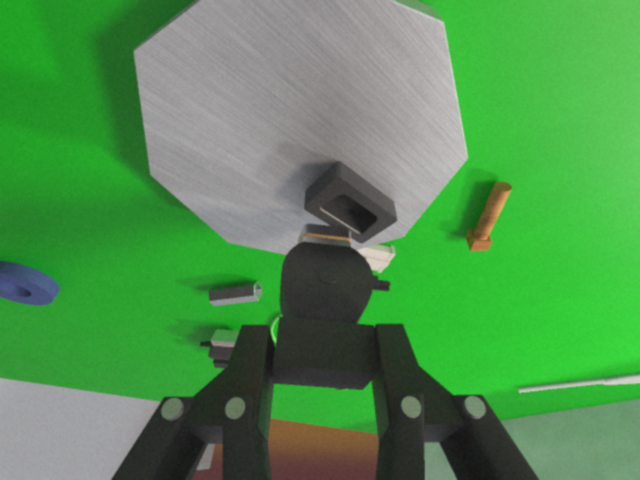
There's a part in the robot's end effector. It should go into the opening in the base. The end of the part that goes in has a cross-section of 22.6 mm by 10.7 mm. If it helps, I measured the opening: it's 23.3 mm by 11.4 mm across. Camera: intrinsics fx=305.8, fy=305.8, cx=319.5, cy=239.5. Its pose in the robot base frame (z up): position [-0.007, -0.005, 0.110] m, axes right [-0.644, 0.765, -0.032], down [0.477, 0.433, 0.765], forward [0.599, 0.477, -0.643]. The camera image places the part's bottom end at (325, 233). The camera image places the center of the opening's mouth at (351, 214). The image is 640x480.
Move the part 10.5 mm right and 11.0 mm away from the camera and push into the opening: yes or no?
No. That move goes the wrong way. Turn the part 32° clockwise, as seen from its tail end. Shift the part 10.5 mm right and 11.0 mm toward the camera. Then guide it straight in.

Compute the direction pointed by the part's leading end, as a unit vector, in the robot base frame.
[0.00, 0.00, -1.00]

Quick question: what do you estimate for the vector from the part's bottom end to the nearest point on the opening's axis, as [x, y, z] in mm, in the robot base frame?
[-15.2, 0.1, 0.0]

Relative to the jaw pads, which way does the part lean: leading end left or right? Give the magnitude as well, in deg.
right, 2°

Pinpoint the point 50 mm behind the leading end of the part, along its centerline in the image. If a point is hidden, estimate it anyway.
(322, 352)

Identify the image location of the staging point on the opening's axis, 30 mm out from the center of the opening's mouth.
(354, 279)

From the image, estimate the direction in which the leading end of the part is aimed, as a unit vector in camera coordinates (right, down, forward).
[0.03, -0.76, 0.64]

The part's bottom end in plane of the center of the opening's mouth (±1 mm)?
yes

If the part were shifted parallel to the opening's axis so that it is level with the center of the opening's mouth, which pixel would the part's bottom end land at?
(325, 233)

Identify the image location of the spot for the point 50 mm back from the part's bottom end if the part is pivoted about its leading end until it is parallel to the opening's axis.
(322, 352)
